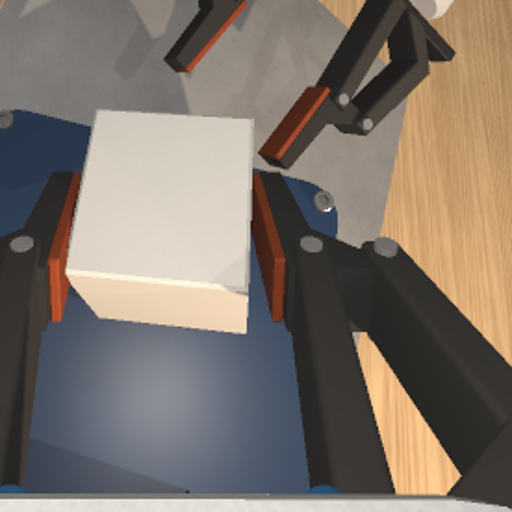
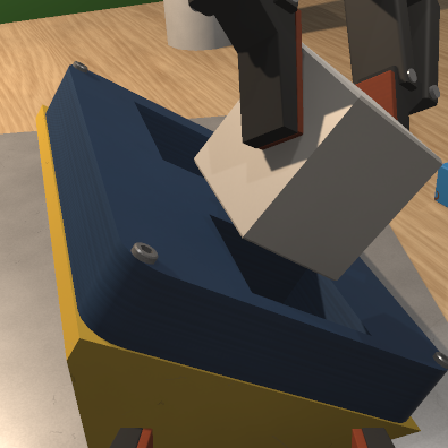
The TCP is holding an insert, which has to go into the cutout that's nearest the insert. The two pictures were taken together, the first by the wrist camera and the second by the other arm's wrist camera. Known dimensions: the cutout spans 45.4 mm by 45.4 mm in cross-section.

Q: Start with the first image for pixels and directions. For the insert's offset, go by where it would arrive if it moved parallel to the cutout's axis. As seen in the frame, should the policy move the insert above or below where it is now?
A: Above
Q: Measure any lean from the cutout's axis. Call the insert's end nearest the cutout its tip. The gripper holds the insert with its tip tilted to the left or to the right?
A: The tip is tilted to the right.
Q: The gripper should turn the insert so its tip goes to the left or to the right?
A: So the tip goes to the left.
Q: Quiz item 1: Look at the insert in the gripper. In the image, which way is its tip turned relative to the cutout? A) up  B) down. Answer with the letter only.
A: B
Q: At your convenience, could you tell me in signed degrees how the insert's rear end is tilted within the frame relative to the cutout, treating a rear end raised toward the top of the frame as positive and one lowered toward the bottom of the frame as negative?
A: +4.5°
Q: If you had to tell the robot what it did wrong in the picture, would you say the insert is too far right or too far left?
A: I'd say it's too far right.
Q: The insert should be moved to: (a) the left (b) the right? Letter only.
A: a
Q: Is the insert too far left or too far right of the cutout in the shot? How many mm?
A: Right, 13.7 mm
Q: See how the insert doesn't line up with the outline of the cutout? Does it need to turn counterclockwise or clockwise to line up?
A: clockwise
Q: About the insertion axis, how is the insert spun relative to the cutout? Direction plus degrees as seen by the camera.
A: CCW 8.3°
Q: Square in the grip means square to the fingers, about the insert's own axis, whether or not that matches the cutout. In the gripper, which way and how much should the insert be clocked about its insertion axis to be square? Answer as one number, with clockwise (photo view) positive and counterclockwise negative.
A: -6.5°
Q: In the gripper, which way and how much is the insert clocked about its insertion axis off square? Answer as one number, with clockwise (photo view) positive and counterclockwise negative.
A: 6.5°
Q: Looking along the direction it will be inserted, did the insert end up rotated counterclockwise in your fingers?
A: No
